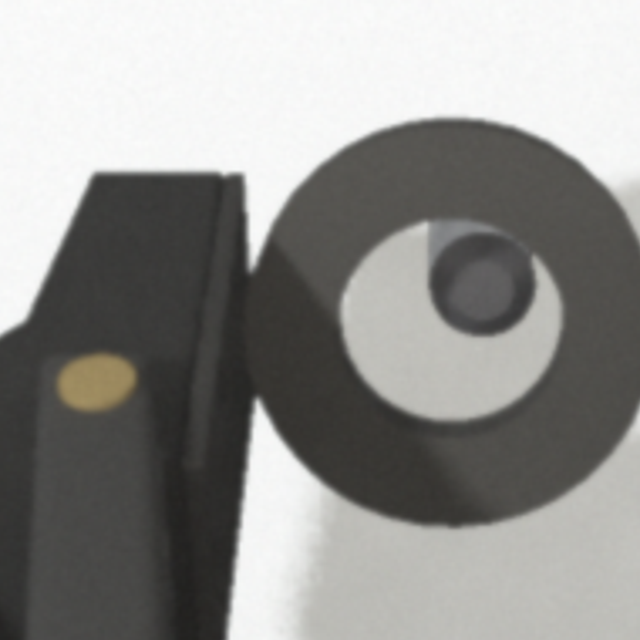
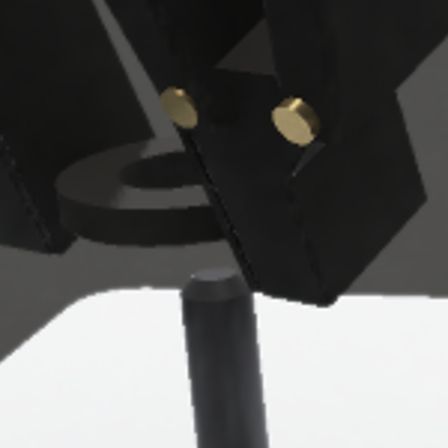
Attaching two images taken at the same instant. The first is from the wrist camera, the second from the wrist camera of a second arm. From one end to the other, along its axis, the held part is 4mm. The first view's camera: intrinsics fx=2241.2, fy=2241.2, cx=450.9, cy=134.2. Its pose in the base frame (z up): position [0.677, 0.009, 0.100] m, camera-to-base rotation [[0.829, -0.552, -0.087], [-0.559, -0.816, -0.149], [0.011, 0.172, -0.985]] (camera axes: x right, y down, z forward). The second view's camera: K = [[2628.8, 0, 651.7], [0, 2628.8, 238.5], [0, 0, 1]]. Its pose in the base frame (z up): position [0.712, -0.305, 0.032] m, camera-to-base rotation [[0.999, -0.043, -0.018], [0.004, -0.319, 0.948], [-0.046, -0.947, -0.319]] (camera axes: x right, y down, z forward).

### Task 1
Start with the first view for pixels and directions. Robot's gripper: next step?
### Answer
It's lined up and straight, so guide it straight on.
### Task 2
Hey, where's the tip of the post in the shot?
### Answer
(483, 290)
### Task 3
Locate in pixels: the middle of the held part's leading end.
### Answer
(451, 314)
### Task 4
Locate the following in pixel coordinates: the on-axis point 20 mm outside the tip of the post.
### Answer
(490, 362)
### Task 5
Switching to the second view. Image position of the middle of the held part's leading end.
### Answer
(192, 206)
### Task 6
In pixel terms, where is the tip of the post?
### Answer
(214, 273)
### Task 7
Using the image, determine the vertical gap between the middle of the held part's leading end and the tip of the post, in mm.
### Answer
7.6 mm
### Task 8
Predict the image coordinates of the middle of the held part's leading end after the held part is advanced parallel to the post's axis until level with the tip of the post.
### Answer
(199, 270)
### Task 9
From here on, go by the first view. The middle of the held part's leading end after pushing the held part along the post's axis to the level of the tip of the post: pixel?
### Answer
(450, 289)
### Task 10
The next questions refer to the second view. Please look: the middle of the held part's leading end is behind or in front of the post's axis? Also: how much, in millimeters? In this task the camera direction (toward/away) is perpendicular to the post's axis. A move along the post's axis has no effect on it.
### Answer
Behind, 1.8 mm
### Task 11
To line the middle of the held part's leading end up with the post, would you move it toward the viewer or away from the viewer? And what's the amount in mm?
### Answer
Toward, 1.8 mm
